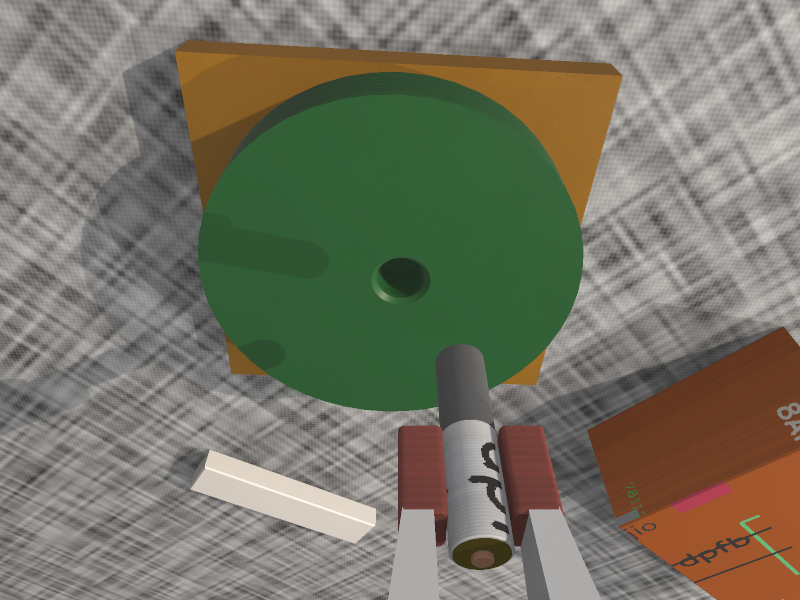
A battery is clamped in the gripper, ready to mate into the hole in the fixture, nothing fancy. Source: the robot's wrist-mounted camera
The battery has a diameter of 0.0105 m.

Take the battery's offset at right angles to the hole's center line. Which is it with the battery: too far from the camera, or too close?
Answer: Too far from the camera, 2.8 mm.
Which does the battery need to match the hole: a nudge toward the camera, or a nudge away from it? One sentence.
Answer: It needs a nudge toward the camera.
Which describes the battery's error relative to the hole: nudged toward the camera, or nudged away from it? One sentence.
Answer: It's nudged away from the camera.
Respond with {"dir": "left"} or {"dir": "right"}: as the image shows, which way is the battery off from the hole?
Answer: {"dir": "right"}
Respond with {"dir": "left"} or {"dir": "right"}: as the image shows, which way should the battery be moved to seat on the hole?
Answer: {"dir": "left"}
